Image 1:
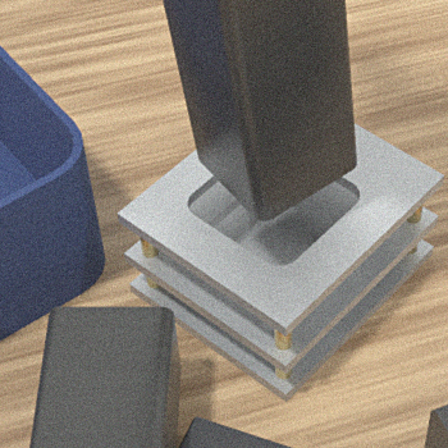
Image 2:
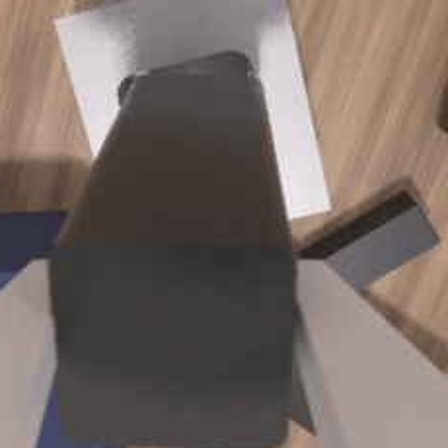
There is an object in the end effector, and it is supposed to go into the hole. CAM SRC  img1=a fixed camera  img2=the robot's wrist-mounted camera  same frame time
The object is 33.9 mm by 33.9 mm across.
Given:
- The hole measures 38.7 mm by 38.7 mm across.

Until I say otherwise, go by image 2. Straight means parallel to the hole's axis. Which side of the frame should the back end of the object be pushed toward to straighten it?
Right

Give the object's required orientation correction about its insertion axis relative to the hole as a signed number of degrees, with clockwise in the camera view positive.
-14.3°

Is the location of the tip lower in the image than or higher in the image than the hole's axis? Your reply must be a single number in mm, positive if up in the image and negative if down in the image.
+1.1

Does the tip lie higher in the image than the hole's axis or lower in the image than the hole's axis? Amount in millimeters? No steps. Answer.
Higher, 1.1 mm

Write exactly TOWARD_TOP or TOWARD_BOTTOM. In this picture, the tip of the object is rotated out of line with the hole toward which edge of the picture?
TOWARD_TOP

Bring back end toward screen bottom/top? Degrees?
Toward screen top, 4.8°
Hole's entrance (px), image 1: x=274, y=198
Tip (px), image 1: x=276, y=159
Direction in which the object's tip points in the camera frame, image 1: [0.08, 0.59, 0.80]
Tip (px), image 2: x=196, y=137
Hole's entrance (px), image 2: x=196, y=128
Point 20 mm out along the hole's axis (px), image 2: x=197, y=146
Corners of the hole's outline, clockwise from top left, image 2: x=112, y=79, x=247, y=45, x=277, y=176, x=147, y=207
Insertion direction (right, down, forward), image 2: [0.01, -0.26, 0.97]
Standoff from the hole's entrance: 15.5 mm
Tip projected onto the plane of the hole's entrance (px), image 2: x=196, y=124
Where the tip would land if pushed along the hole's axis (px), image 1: x=277, y=197

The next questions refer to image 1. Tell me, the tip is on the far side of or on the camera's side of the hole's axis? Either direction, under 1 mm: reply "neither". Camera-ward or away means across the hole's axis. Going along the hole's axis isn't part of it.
neither
